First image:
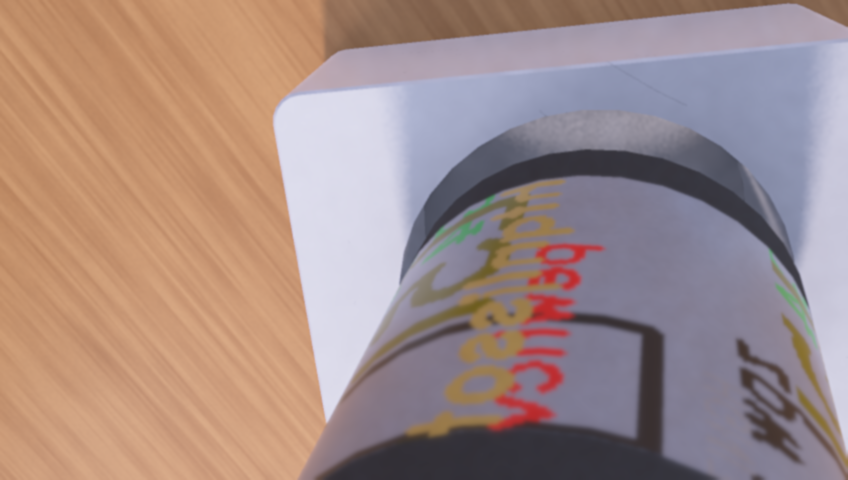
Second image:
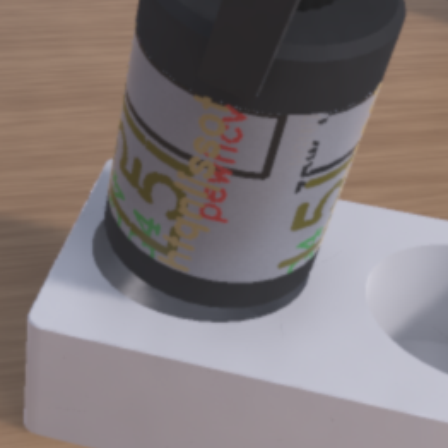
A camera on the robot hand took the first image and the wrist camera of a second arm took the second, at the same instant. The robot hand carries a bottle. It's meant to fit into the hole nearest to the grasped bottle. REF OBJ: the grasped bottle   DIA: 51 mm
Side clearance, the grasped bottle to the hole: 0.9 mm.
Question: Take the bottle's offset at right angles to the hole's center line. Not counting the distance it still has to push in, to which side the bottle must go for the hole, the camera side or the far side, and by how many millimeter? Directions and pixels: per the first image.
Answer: To the camera side, 1.3 mm.
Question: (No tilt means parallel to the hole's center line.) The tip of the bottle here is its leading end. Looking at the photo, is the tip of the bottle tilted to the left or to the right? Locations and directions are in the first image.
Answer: To the right.
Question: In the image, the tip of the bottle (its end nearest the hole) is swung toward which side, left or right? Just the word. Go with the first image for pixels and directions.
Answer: right
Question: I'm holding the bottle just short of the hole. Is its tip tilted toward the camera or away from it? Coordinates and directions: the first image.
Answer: Toward the camera.
